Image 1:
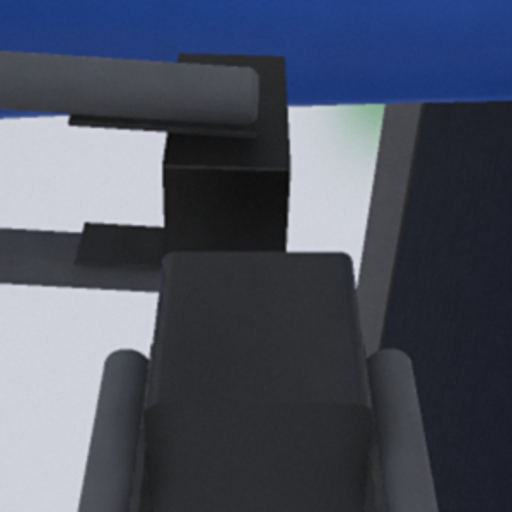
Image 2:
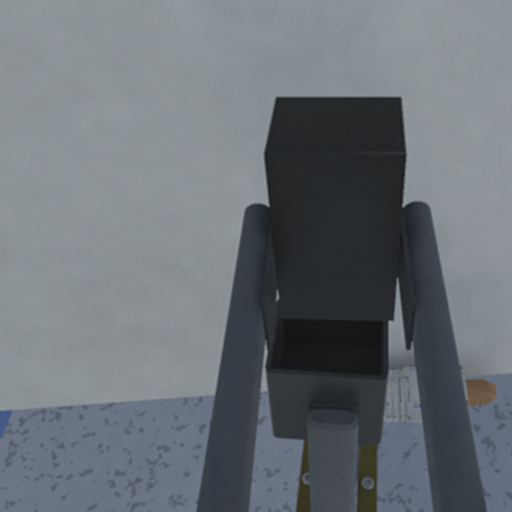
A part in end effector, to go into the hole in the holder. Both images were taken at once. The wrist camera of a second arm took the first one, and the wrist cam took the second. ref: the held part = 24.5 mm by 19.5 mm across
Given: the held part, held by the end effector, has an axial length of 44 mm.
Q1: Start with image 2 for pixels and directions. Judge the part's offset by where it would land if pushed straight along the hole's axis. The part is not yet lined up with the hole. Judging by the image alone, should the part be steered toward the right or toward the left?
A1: Toward the left

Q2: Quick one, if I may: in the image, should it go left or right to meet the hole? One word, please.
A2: left

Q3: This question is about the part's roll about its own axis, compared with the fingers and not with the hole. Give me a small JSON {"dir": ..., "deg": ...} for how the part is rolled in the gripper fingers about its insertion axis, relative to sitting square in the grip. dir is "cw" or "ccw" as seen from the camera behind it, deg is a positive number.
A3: {"dir": "cw", "deg": 2}

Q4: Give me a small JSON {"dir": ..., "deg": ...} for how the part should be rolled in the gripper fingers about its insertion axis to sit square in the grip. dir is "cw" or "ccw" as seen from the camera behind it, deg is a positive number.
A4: {"dir": "ccw", "deg": 2}

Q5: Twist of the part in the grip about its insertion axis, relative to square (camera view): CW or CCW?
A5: CW

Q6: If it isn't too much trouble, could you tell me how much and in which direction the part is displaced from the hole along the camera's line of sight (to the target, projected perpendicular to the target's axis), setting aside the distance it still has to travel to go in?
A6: 5.2 mm toward the camera

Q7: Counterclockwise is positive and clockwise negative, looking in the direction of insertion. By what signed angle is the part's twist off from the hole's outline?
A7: +2°

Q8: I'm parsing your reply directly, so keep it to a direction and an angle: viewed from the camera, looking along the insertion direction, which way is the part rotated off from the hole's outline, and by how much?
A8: counterclockwise 2°

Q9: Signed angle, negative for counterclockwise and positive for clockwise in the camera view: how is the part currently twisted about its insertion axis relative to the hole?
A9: -2°
